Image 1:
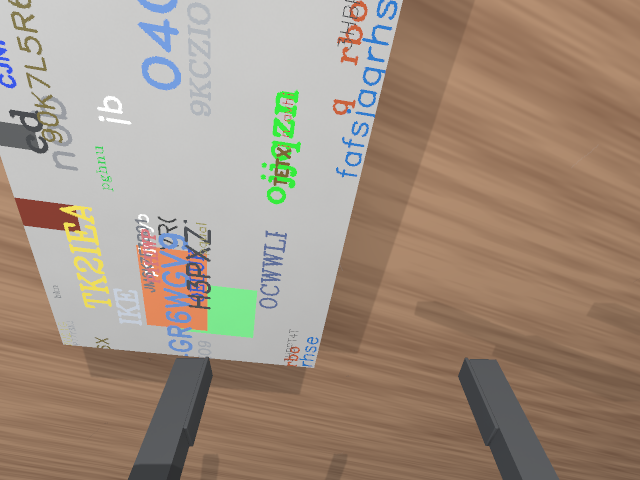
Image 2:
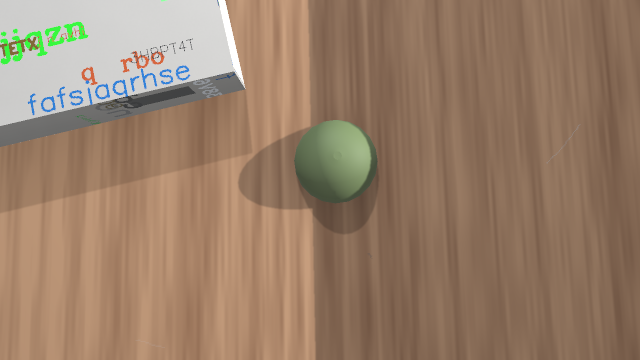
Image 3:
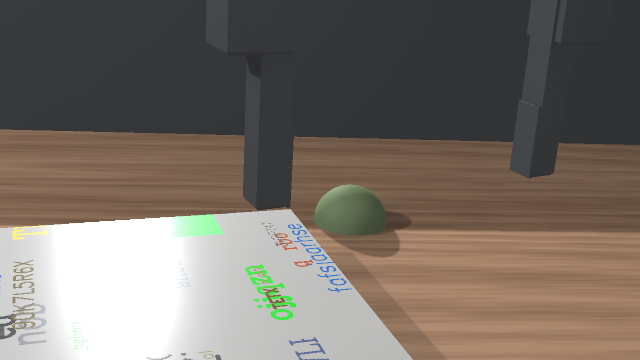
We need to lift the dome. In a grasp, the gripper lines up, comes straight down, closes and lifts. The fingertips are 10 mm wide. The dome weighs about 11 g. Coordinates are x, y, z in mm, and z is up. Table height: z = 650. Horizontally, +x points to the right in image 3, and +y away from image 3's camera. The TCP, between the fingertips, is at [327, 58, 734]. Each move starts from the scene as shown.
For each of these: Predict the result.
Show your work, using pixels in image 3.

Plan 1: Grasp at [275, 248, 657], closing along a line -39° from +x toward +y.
Open fingertips: [215, 179] and [331, 220]
Their height above the table: 7 mm
Way in: a finger hits the dome at [337, 212].
Answer: A finger hits the dome on the way in.

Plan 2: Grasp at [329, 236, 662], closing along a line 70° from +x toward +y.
Open fingertips: [343, 230] and [389, 180]
Their height above the table: 12 mm
Way in: clear.
The fingers overlap it by 8 mm from their tips.
They meet a corner or a slope.
That's too steep for friction to hold.
Answer: It slips out of the fingers as they lift.
